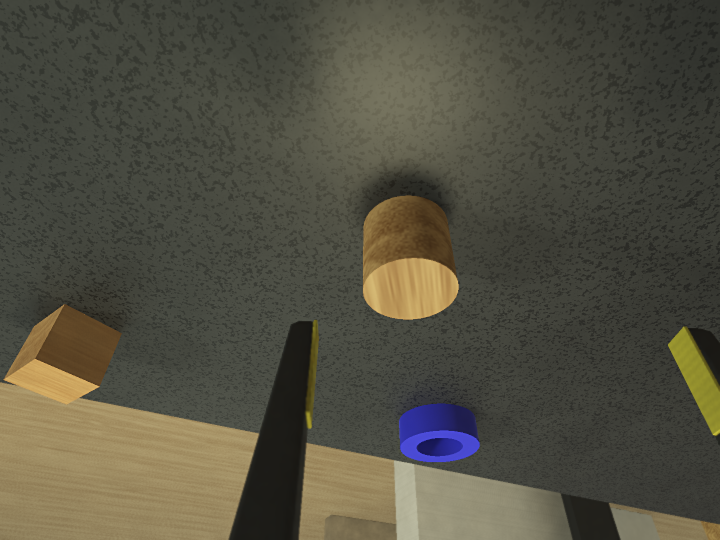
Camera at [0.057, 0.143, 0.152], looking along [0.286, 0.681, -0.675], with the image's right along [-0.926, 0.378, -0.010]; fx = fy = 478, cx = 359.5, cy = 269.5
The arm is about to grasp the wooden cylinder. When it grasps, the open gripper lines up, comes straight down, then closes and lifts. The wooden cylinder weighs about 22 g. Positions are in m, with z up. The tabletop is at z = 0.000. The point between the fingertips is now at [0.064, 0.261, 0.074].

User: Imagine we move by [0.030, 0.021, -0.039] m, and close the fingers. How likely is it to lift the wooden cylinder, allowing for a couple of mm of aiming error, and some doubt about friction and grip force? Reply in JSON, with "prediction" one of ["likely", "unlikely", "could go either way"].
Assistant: {"prediction": "could go either way"}

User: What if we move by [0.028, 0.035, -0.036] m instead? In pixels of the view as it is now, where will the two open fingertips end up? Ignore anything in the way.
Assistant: [299, 316] and [551, 321]

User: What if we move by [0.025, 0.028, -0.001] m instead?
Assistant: [287, 387] and [585, 392]
